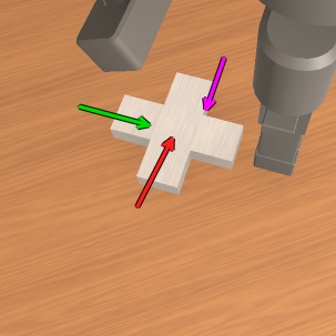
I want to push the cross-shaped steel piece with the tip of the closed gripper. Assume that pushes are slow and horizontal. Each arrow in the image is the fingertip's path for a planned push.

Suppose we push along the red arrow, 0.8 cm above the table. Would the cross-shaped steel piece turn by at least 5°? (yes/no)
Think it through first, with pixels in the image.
The push goes from (137, 206) to (171, 139).
In the image, it goes mostly up.
The center of mass is at (177, 131).
The push's line passes through the center of mass.
Pushing up, through the center of mass, slides it with almost no turn.
Answer: no
